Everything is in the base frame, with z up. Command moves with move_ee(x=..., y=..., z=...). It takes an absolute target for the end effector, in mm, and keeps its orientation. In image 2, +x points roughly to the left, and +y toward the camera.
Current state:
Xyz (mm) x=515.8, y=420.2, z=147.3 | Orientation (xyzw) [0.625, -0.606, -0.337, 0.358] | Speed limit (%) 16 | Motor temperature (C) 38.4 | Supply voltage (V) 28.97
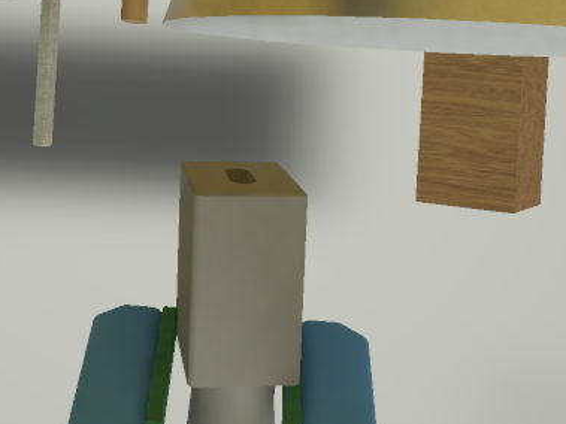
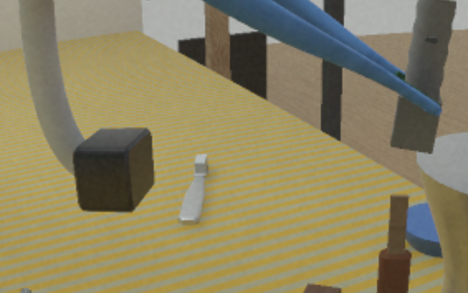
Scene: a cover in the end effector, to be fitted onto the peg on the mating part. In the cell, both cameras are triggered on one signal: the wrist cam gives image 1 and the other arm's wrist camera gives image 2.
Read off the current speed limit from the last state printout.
16%

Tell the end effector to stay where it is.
move_ee(x=515.8, y=420.2, z=147.3)
